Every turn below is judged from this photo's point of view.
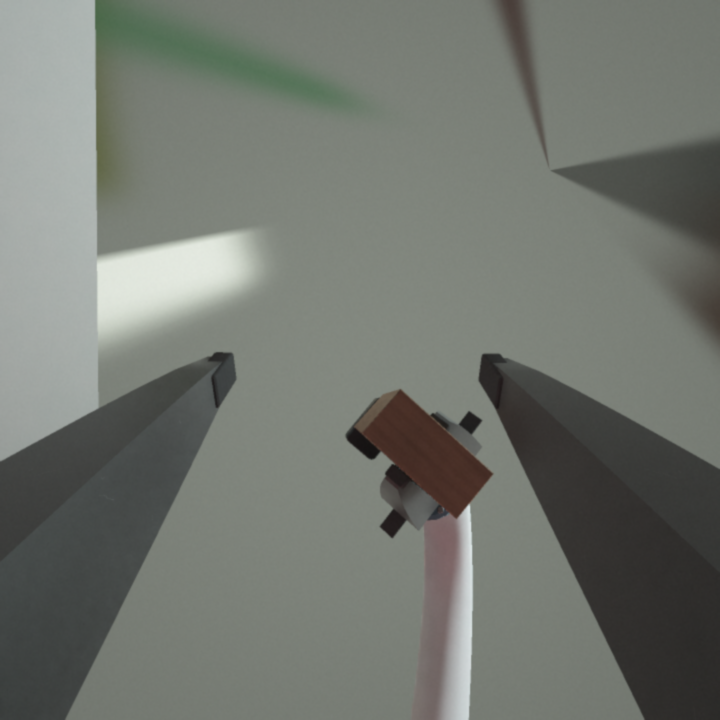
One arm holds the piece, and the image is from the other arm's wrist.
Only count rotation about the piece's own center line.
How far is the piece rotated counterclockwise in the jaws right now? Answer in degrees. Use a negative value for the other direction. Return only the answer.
-3
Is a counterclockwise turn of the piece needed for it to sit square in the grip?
yes
